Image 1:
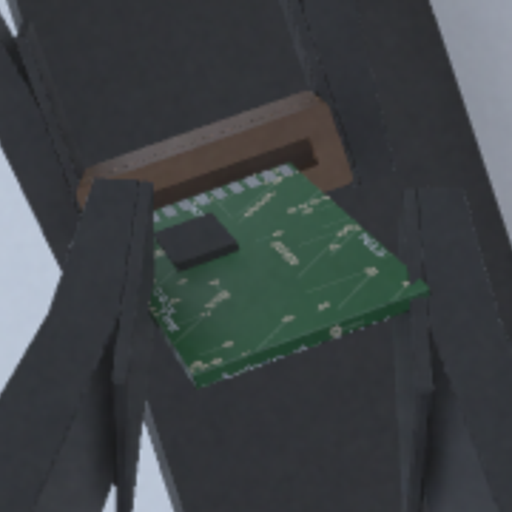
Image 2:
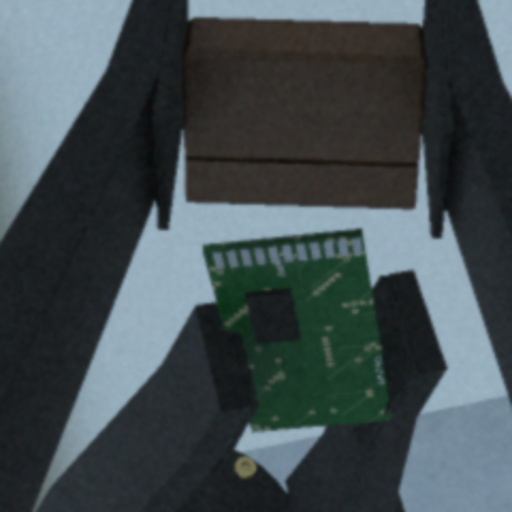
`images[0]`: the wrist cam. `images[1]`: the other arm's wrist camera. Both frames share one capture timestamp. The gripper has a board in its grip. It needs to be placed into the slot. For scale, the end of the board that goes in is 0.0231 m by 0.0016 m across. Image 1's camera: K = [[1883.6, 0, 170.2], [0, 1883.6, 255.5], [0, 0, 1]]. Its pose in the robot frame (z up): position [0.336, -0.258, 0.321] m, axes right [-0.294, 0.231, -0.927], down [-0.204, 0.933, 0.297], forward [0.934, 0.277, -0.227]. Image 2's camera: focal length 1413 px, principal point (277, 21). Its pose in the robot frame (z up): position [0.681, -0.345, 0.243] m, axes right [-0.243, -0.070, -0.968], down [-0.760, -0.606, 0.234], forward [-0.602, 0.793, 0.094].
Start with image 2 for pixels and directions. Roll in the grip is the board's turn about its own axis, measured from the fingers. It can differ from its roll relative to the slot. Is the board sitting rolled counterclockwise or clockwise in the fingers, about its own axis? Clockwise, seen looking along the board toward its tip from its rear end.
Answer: Counterclockwise

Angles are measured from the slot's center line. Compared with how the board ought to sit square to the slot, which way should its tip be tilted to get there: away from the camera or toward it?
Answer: Away from the camera

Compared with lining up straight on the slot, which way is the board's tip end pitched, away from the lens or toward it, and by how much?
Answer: Toward the lens, 12°

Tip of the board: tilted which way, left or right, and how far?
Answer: 9° to the left

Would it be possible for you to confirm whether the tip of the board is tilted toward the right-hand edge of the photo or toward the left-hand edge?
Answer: It is tilted toward the left-hand edge.
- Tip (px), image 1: (196, 202)
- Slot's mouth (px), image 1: (214, 186)
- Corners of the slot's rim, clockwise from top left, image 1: (110, 206), (309, 136), (319, 165), (120, 235)
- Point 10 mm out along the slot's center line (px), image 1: (217, 196)
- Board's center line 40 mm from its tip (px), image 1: (292, 313)
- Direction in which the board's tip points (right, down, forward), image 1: [-0.21, -0.29, 0.93]
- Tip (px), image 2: (282, 239)
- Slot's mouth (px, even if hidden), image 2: (301, 184)
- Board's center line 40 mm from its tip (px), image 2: (316, 398)
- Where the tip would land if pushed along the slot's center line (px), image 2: (283, 184)
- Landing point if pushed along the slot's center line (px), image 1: (194, 192)

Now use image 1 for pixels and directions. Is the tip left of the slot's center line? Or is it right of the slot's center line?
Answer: Left
